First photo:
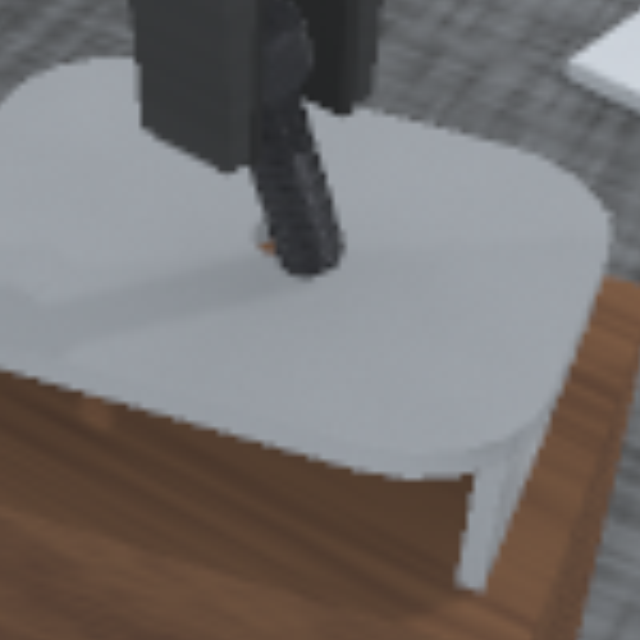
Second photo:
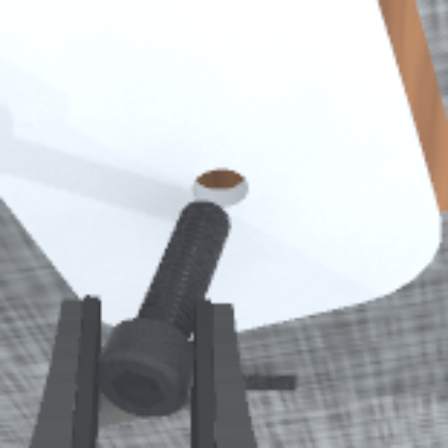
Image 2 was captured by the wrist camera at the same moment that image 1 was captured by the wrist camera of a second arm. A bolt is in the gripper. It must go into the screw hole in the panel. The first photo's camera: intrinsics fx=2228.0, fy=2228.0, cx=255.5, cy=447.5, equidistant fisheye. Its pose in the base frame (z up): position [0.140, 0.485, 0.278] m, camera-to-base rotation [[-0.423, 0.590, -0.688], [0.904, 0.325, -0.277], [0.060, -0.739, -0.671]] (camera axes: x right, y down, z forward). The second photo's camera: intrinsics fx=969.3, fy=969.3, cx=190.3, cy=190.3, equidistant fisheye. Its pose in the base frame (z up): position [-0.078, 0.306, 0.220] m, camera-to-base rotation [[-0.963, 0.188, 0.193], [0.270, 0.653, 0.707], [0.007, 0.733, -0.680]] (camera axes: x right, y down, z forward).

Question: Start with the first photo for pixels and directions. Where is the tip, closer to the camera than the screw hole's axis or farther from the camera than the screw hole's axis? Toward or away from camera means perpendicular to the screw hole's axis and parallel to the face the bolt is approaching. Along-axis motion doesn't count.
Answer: closer
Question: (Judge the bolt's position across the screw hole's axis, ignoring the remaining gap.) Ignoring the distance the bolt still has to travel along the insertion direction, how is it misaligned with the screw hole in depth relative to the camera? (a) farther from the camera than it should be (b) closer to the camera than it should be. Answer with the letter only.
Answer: b
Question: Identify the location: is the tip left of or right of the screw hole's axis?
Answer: right
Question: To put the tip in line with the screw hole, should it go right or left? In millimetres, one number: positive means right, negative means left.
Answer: -3.2
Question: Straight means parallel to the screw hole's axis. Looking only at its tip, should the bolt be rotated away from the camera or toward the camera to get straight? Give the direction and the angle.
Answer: Toward the camera, 7°
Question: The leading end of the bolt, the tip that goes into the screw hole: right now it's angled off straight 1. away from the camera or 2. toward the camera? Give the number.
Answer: 1
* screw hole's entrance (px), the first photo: x=286, y=236
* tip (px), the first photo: x=312, y=255
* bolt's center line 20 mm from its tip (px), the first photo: x=273, y=125
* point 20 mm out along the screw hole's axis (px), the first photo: x=299, y=93
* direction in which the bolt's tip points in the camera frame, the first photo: [0.23, 0.65, 0.73]
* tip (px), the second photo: x=206, y=219
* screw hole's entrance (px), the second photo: x=220, y=188
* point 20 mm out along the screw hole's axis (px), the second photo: x=224, y=298
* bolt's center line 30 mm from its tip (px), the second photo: x=148, y=363
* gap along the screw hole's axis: 1.3 mm
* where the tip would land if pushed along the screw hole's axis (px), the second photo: x=206, y=213
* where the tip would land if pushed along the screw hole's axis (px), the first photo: x=311, y=263
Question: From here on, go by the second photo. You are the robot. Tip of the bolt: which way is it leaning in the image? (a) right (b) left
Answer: a
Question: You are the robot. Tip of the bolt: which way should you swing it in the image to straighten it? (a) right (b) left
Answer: b
